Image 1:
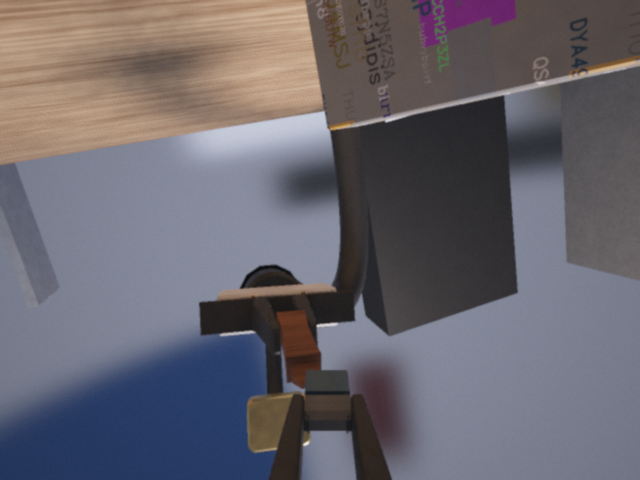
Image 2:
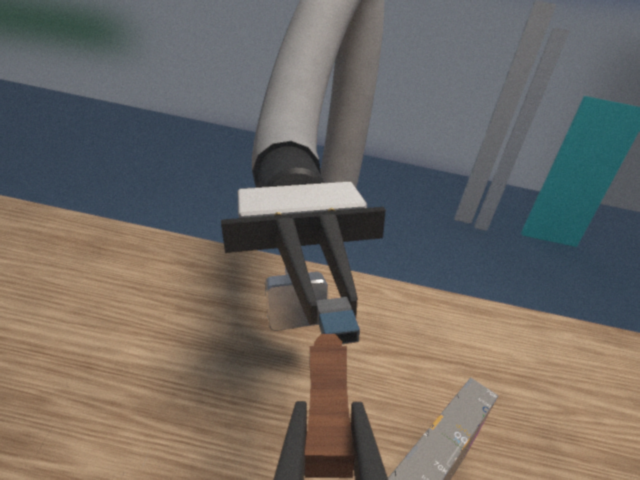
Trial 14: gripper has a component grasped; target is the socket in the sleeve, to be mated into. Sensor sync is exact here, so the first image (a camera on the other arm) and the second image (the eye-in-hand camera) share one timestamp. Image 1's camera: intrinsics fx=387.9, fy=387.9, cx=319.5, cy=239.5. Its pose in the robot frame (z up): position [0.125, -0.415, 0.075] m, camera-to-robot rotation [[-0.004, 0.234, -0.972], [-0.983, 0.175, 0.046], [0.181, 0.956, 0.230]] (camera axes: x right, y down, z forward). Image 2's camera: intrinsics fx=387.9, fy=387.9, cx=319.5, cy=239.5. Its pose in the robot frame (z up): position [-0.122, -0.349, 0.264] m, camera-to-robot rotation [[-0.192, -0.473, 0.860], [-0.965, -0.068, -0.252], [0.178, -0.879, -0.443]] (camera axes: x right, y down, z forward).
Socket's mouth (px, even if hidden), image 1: (326, 378)
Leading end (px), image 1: (309, 385)
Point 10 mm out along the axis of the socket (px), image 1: (326, 363)
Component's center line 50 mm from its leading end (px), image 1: (291, 325)
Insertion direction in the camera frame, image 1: [0.00, 0.25, -0.97]
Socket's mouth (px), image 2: (342, 338)
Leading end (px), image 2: (327, 335)
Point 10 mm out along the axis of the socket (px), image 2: (348, 356)
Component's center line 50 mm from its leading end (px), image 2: (329, 453)
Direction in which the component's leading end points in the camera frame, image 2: [0.01, -0.49, 0.87]
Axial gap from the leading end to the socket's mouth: 1 mm
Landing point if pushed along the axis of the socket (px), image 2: (327, 334)
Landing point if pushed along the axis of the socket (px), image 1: (309, 387)
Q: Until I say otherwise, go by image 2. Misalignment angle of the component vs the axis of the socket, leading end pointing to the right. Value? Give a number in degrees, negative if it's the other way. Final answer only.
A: 11
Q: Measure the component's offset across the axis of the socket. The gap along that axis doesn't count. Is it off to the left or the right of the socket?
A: left
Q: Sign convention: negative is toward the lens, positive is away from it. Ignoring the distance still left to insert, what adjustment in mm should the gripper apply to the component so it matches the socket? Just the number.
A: 5
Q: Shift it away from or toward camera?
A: Away
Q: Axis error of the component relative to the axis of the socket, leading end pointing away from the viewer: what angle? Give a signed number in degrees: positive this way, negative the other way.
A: 3
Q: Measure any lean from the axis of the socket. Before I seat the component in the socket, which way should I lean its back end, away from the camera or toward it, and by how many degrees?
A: Away from the camera, by 3 degrees.
